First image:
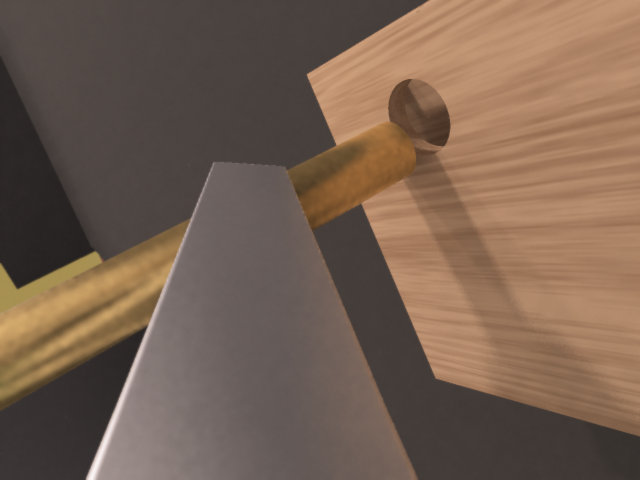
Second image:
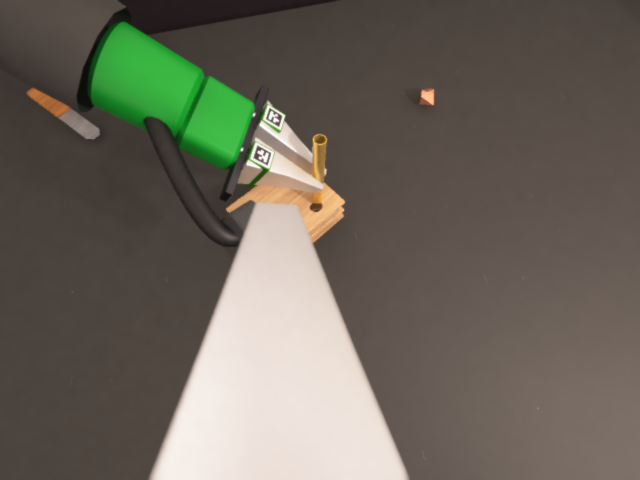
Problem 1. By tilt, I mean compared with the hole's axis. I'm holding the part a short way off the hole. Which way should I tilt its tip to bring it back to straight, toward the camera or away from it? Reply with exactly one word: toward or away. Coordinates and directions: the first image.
away
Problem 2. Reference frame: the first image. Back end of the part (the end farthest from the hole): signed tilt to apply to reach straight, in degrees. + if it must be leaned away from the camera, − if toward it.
-5°
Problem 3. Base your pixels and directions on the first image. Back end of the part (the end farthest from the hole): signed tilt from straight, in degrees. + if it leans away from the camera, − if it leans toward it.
5°
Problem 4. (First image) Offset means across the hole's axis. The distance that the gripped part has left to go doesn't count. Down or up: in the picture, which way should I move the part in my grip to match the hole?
up
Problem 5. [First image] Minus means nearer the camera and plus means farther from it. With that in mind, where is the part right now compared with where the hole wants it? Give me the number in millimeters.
+6 mm
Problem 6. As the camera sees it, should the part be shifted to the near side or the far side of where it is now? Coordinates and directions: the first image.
the near side
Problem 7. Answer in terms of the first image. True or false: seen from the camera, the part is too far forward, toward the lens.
False
